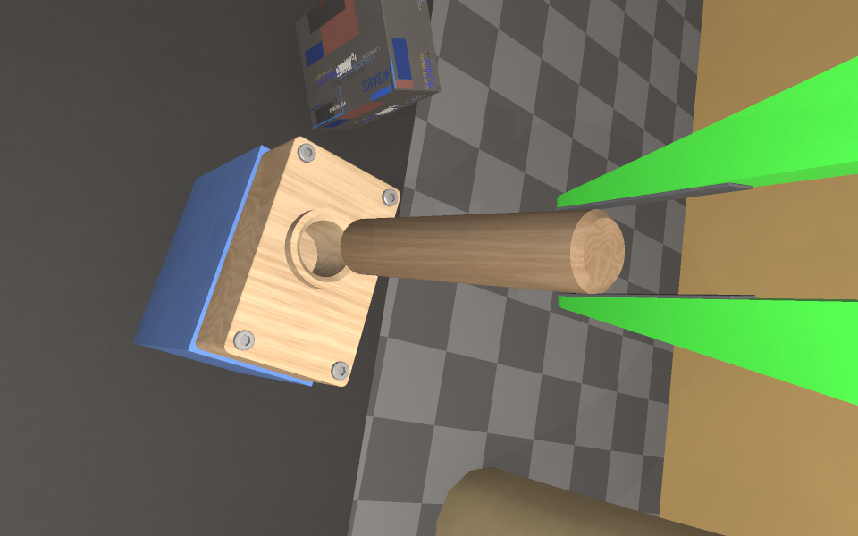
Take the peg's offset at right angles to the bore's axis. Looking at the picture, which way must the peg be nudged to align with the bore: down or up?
Up
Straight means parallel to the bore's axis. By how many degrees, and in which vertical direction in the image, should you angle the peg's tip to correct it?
6° down
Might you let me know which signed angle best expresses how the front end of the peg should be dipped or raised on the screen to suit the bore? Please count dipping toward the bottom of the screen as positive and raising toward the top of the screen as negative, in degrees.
+6°
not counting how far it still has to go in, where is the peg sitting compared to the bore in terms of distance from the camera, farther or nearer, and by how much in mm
farther, 4.1 mm
